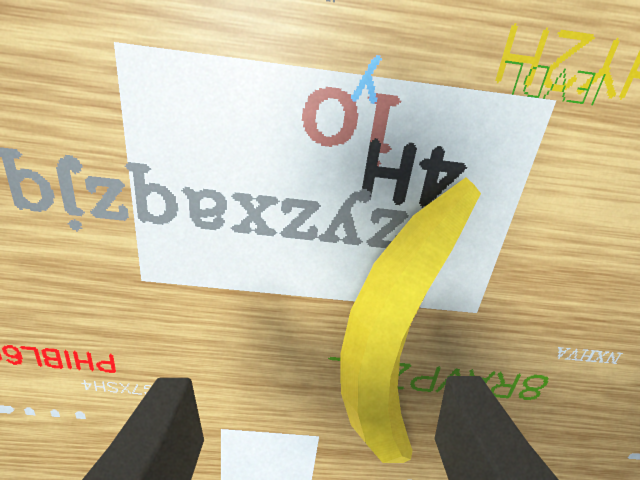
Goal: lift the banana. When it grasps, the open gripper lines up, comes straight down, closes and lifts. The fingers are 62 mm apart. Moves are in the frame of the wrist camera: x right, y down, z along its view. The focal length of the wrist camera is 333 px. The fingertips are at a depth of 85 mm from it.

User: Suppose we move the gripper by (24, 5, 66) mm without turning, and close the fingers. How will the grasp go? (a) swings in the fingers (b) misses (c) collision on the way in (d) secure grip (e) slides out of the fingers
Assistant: d

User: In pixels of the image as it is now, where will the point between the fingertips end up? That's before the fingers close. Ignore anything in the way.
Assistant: (372, 347)

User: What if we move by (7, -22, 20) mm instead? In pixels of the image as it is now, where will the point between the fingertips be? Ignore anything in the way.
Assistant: (342, 307)

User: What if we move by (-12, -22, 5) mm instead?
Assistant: (277, 319)

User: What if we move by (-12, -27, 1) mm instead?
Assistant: (272, 304)
